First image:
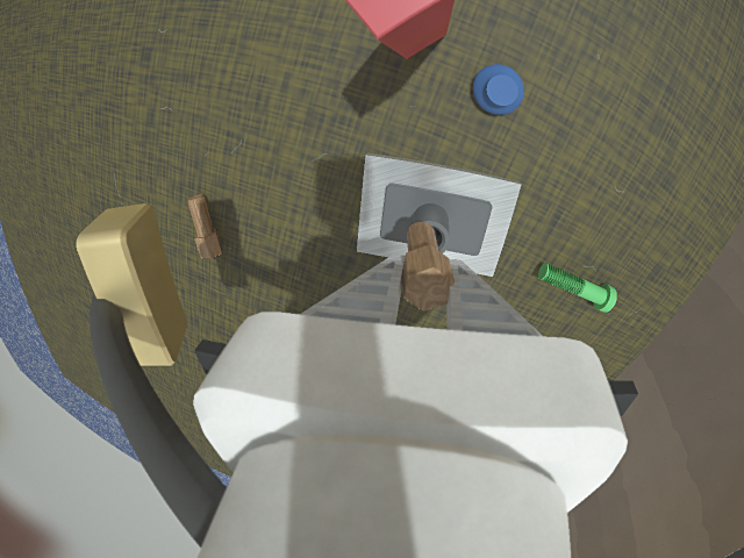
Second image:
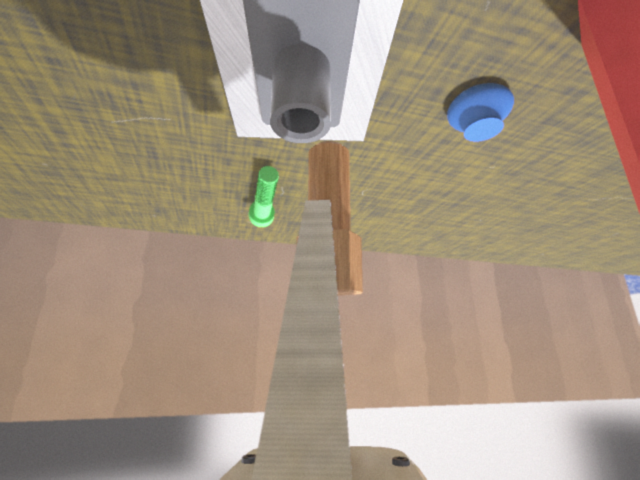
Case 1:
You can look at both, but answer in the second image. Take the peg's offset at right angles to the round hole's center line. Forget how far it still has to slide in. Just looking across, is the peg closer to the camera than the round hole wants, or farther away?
closer
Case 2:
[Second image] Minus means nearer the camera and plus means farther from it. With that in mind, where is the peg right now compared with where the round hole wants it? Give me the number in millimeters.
-5 mm
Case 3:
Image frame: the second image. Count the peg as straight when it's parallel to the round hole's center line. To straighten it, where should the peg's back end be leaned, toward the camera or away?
It should be leaned toward the camera.
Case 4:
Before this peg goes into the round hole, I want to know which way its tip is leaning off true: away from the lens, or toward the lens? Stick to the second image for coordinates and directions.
Toward the lens
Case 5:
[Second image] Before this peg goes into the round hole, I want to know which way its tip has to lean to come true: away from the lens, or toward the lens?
Away from the lens
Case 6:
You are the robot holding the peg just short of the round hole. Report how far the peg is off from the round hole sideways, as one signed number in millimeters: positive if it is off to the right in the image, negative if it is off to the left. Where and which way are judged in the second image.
+9 mm
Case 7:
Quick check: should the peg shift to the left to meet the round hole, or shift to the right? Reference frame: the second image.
It should shift to the left.
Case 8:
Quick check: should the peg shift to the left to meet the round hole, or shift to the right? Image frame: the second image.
It should shift to the left.
